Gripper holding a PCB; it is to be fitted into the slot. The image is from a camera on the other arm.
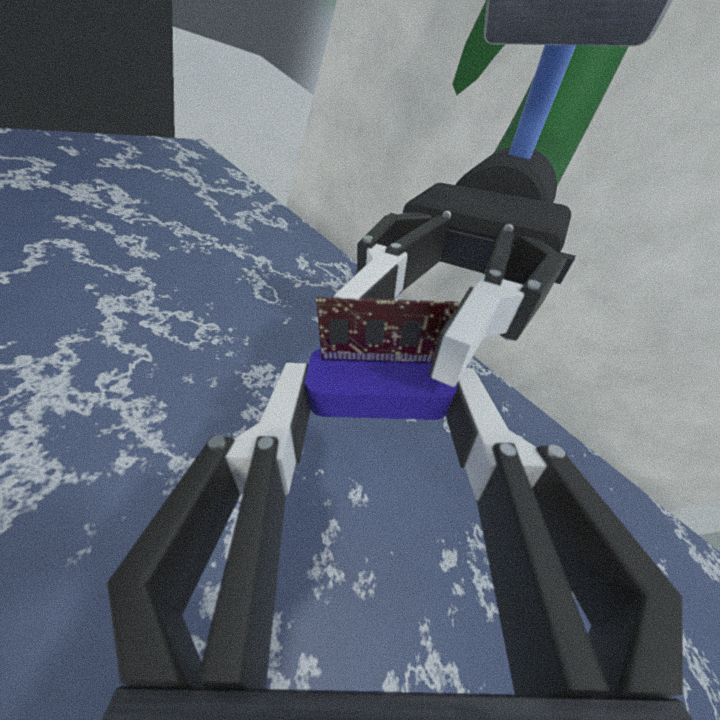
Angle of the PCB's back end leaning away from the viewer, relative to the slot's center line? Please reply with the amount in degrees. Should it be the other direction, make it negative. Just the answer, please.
0.0
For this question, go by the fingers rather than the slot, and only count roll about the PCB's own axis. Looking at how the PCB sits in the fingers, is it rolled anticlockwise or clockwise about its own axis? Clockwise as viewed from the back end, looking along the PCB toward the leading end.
Anticlockwise
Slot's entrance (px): [382, 360]
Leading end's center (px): [381, 359]
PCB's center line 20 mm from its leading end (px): [384, 322]
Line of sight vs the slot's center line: 45.1°
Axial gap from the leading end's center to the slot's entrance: 0 mm
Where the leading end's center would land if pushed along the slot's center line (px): [380, 359]
